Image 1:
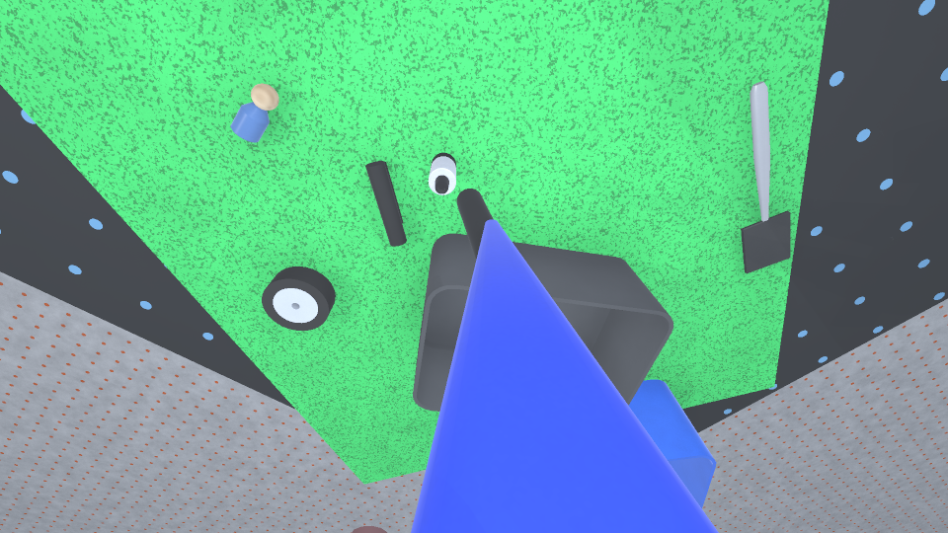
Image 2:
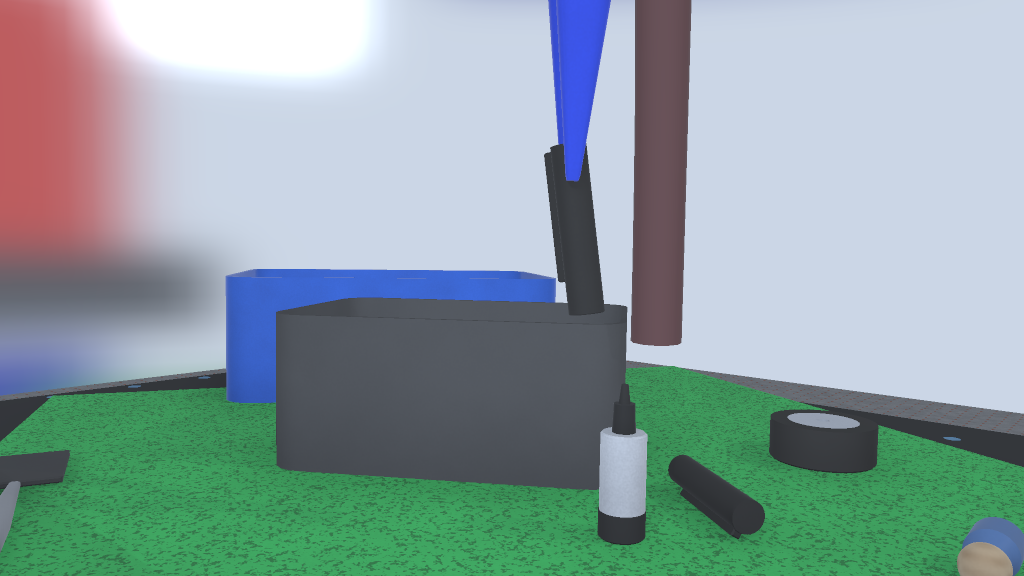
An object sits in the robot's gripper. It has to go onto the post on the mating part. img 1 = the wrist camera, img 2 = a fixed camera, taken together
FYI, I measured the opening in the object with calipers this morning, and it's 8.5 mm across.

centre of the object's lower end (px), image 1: (469, 200)
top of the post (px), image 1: (441, 191)
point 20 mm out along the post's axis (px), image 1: (439, 206)
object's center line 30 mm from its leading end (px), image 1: (482, 231)
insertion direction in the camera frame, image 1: [-0.04, -0.51, 0.86]
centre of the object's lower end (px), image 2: (586, 313)
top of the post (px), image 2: (625, 384)
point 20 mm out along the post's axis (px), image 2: (626, 321)
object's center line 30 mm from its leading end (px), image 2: (576, 217)
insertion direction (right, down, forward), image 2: [-0.02, 1.00, 0.06]
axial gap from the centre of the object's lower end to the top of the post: 22.7 mm
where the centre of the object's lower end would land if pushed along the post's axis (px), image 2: (585, 386)
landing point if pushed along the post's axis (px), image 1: (467, 184)

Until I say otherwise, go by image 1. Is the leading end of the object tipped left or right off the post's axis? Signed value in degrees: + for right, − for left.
-7

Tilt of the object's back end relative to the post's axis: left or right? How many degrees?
right, 7°

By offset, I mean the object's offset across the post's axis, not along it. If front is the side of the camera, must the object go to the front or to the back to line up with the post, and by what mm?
To the back, 3.9 mm.

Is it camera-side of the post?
Yes.

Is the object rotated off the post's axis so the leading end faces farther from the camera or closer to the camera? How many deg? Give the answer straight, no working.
closer, 2°

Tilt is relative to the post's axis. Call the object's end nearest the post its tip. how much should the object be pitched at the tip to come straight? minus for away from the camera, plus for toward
-2°

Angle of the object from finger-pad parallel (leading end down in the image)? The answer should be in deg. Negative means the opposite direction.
-3

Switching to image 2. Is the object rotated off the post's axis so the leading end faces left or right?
right

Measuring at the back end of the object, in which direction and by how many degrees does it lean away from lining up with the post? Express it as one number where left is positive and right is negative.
+8°
